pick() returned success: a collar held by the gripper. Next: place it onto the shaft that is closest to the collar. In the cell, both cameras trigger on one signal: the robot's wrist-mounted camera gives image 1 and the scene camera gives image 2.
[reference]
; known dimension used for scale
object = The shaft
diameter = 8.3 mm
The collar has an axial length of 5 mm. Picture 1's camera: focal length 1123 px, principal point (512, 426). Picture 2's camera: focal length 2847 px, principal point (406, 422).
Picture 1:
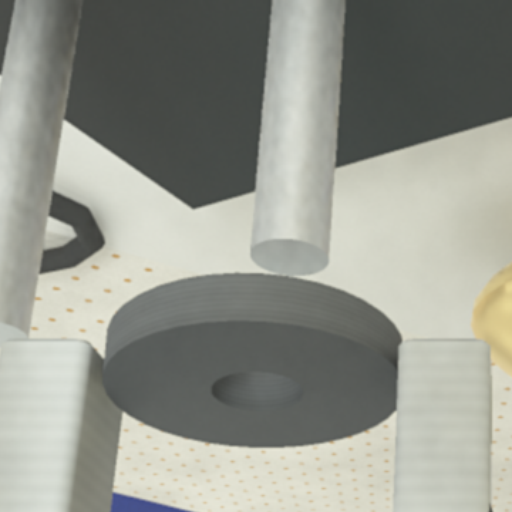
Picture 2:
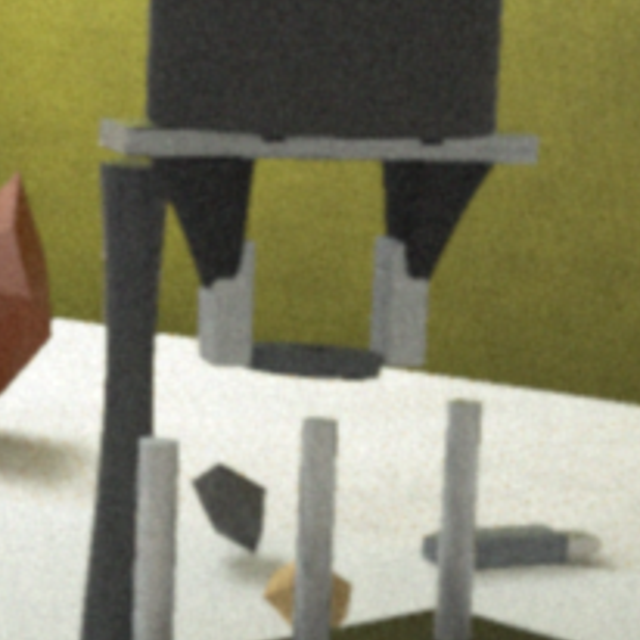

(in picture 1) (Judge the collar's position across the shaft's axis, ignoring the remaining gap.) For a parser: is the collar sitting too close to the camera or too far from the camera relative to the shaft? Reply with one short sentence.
It is too far from the camera.

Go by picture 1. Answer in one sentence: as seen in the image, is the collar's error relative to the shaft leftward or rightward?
Its error is leftward.

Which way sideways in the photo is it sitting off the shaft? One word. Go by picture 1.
left

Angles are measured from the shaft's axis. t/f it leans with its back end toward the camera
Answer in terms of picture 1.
true

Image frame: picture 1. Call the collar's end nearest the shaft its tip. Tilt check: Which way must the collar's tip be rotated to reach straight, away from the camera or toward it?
The tip must be rotated 4° toward the camera.

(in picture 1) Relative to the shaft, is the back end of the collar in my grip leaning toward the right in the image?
Yes

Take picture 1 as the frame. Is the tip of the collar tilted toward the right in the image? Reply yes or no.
no
